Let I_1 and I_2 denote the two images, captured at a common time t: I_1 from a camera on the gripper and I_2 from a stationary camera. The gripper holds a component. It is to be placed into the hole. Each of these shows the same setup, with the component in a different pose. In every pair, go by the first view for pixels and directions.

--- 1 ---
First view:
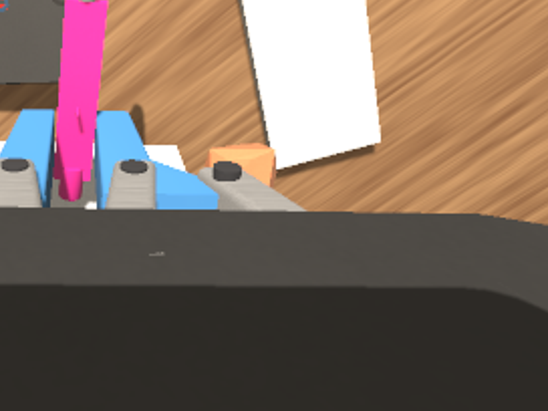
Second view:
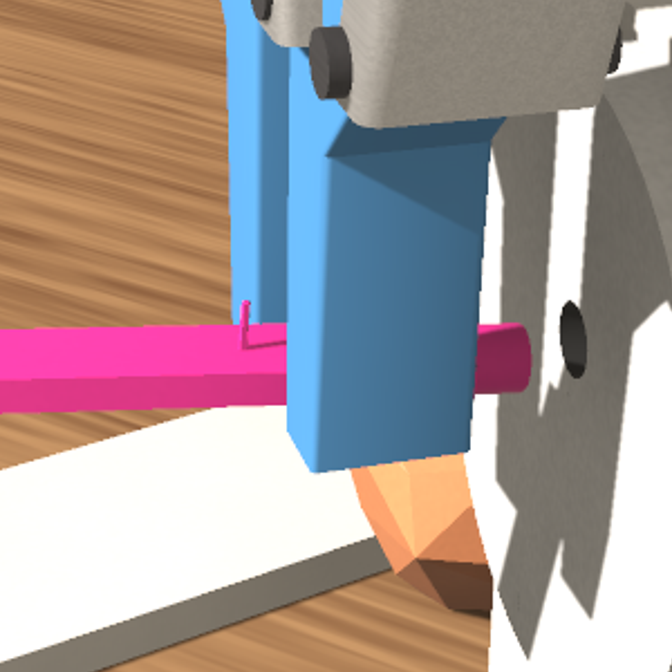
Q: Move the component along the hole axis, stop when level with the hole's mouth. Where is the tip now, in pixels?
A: [69, 214]

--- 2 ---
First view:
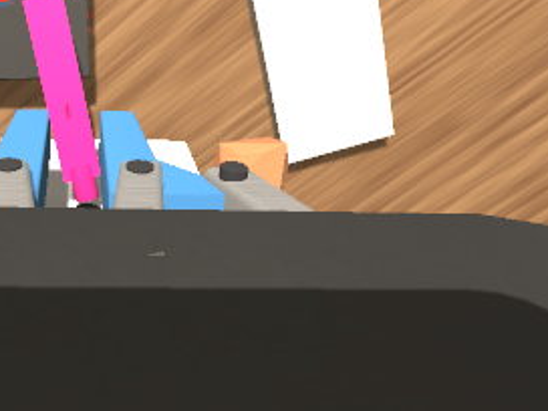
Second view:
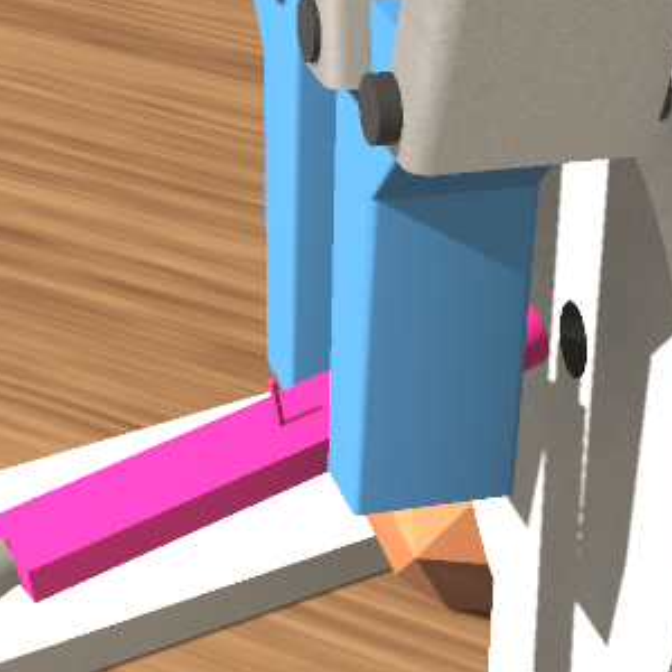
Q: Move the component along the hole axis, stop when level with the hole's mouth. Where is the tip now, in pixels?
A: [87, 212]
